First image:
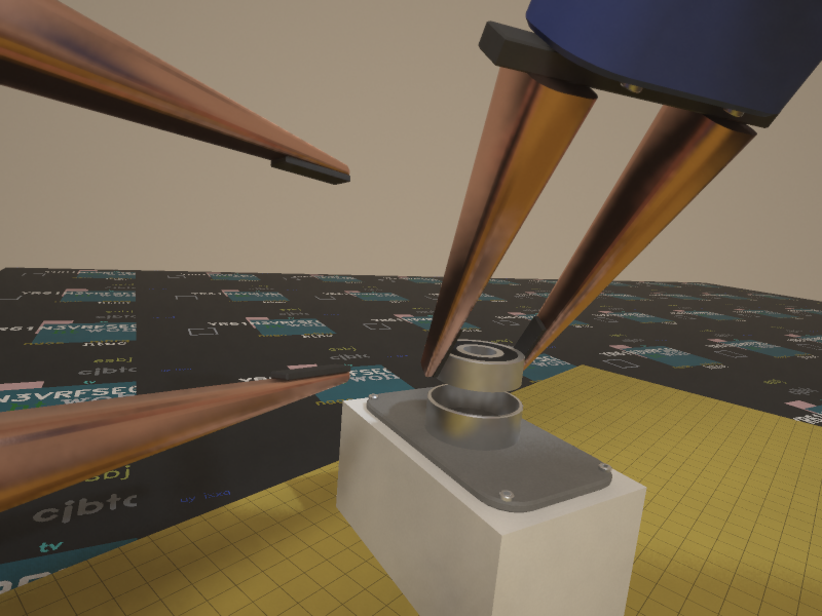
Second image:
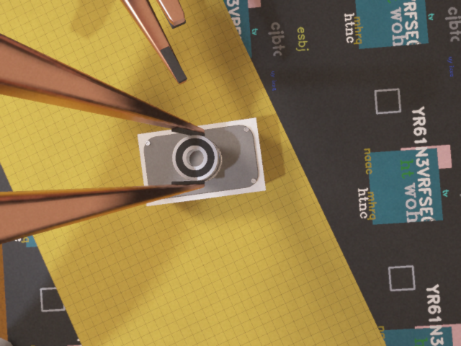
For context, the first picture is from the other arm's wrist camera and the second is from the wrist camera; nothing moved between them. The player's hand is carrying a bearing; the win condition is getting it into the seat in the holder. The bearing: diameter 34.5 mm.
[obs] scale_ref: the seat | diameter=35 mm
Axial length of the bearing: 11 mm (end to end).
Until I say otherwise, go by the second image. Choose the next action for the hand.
It's lined up and straight, so slide it straight in.
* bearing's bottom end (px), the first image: [477, 377]
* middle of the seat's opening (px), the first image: [474, 398]
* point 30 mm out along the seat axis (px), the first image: [483, 324]
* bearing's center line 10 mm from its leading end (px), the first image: [479, 352]
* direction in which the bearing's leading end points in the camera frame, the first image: [-0.09, 0.98, 0.18]
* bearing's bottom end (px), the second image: [197, 158]
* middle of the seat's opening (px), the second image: [199, 159]
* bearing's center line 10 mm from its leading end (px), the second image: [195, 157]
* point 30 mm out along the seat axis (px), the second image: [191, 156]
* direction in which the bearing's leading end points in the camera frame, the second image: [0.03, 0.01, 1.00]
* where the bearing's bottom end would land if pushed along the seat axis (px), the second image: [199, 159]
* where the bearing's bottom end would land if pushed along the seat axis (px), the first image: [474, 398]
